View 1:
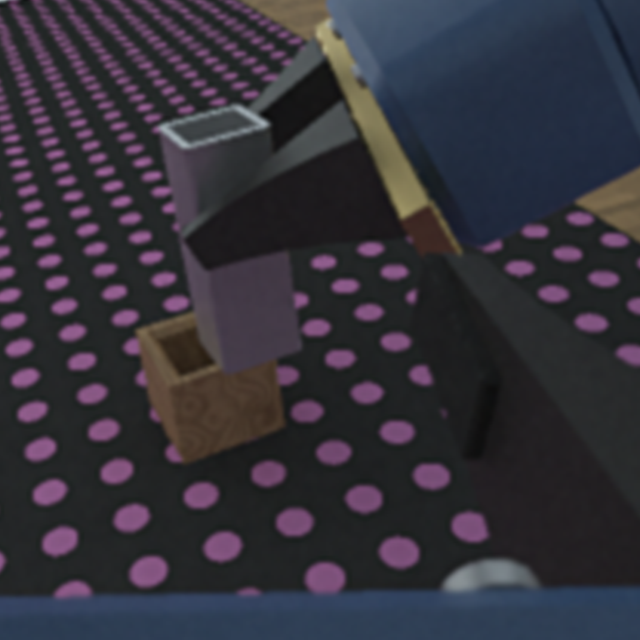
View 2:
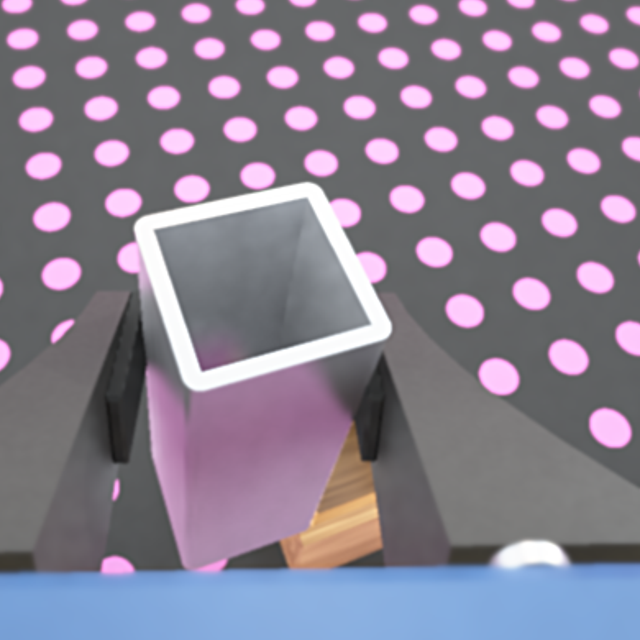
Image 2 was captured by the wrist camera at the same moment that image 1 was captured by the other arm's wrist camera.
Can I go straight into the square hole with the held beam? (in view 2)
No. Swing the held beam's tail end 3.3° left, pivoting on its lower end. Move the held beam 18 mm right and 16 mm to the far side. Then slide it straight in.
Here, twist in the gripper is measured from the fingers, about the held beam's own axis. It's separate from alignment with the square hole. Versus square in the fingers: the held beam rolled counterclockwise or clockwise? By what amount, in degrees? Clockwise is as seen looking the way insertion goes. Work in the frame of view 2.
19.3° counterclockwise
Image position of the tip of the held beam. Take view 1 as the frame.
(249, 343)
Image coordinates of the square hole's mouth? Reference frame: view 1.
(202, 340)
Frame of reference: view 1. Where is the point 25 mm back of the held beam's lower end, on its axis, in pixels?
(233, 251)
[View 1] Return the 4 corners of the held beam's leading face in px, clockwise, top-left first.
(197, 337), (270, 314), (304, 349), (225, 375)
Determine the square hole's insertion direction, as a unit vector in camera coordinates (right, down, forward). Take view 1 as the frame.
[0.14, 0.89, 0.42]
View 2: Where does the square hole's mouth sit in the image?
(349, 435)
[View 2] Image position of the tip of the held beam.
(230, 486)
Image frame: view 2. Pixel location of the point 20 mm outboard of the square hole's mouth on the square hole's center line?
(364, 385)
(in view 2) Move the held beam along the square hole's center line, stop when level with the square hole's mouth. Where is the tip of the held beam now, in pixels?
(231, 510)
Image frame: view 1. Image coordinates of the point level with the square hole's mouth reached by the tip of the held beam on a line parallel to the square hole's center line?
(254, 381)
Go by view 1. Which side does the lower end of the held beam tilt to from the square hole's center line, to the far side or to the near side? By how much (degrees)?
3.7° to the near side
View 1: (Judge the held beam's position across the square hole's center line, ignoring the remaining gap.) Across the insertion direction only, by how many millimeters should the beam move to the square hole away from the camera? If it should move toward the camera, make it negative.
+21 mm
